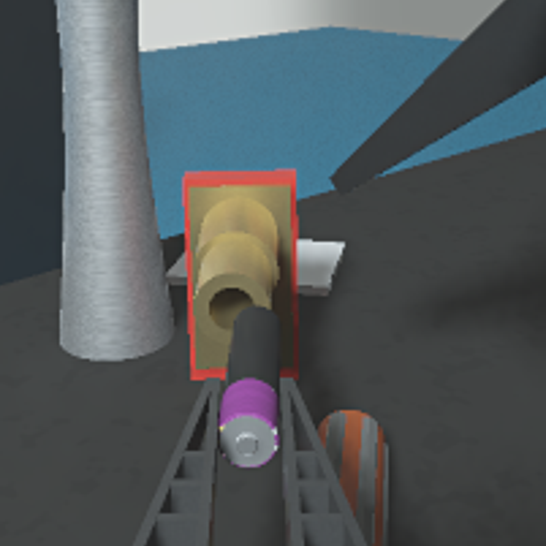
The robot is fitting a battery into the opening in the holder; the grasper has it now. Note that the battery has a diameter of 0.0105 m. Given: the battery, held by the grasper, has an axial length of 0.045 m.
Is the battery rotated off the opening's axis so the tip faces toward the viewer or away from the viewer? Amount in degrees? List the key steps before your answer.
If it were straight, the battery would be seen about 25° from end-on
It's seen about 25° from end-on
Its tail end leans 25 - 25 = 0°
=> 0 degrees

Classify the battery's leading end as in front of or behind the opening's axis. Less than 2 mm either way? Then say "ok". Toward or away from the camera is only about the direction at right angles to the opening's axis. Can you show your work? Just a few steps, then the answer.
Tip at [257, 327], opening at [231, 309]
Gap along the axis ≈ 16.9 mm
Pushed straight in, it lands at [258, 295]
Its miss has a component of 15.1 px toward the viewer
Scale that way ≈ 3.99 px/mm
Offset = 15.1 / 3.99 = 3.8 mm
=> In front
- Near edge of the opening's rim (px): [233, 287]
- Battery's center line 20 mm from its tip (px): [253, 372]
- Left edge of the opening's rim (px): [208, 307]
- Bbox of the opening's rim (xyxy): [208, 287, 255, 330]
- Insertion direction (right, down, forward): [0.02, -0.22, 0.97]
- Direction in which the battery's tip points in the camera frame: [0.05, -0.23, 0.97]
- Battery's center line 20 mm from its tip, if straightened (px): [255, 372]
